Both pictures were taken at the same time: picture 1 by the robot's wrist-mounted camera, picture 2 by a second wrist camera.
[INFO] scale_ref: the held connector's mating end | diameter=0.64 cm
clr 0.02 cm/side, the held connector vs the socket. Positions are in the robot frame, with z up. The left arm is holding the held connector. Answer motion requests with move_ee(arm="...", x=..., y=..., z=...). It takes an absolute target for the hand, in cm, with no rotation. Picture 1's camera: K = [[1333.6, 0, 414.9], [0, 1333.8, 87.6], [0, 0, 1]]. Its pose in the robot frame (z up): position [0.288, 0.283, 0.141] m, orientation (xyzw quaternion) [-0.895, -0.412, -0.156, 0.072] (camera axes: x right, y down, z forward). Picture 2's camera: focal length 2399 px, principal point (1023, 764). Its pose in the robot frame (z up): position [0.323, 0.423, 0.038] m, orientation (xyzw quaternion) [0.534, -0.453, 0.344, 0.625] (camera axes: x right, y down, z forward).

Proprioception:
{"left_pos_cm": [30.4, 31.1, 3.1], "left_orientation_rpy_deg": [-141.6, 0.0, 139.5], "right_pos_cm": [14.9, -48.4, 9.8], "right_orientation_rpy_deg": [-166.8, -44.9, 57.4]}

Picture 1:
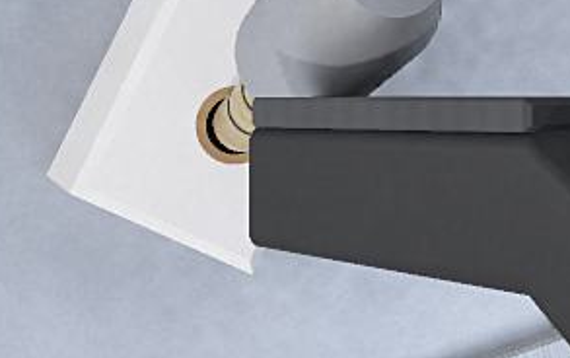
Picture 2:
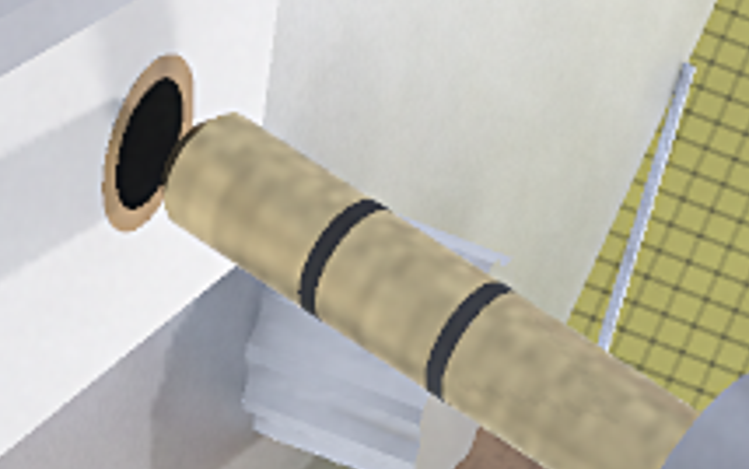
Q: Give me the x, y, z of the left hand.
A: [30.4, 31.1, 3.1]
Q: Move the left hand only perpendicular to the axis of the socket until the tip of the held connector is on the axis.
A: move_ee(arm="left", x=30.4, y=31.1, z=3.1)
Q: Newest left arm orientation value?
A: [-141.6, 0.0, 139.5]
